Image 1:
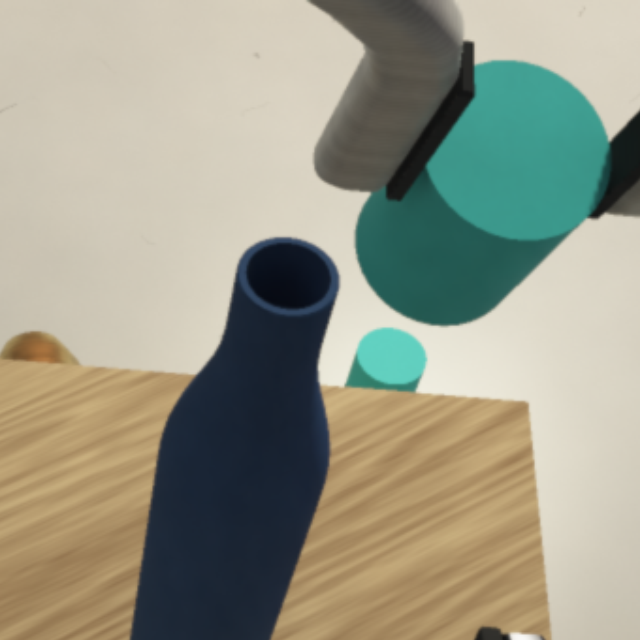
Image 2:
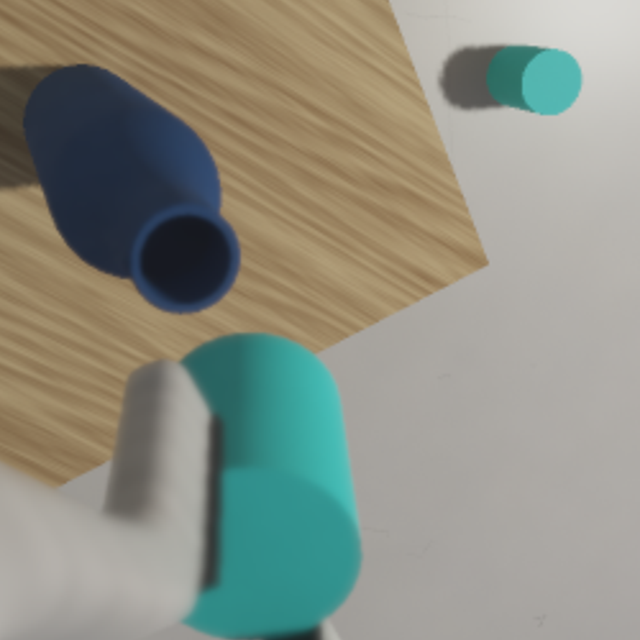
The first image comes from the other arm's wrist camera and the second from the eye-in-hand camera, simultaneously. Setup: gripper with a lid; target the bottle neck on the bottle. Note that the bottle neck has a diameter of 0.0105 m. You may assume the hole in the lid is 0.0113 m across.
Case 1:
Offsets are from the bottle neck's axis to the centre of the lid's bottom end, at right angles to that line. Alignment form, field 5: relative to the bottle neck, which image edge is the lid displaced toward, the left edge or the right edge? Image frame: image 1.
Right edge

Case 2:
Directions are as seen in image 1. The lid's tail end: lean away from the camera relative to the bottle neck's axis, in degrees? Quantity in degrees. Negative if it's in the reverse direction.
-15

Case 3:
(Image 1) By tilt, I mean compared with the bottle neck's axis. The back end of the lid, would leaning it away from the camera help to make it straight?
Yes

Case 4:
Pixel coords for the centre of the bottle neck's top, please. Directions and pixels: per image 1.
(288, 275)

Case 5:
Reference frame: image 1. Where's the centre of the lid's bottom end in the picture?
(436, 247)

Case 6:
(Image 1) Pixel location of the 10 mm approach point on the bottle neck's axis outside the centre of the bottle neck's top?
(305, 206)

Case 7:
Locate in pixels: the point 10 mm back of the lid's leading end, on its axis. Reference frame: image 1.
(473, 201)

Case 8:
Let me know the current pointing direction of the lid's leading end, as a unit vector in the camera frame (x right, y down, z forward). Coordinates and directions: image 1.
[-0.11, 0.21, 0.97]

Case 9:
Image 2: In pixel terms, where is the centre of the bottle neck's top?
(185, 260)

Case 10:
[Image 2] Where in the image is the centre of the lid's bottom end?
(250, 409)

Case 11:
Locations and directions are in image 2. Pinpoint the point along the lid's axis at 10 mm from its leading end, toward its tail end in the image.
(250, 477)

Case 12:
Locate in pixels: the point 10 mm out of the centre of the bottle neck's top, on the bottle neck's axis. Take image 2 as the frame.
(207, 289)

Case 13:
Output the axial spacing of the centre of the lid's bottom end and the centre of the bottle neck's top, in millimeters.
6.9

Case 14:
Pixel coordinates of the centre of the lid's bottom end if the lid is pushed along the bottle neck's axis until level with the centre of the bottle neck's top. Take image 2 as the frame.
(233, 383)

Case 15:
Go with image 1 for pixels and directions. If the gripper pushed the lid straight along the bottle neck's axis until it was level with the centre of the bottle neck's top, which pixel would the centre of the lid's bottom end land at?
(418, 293)
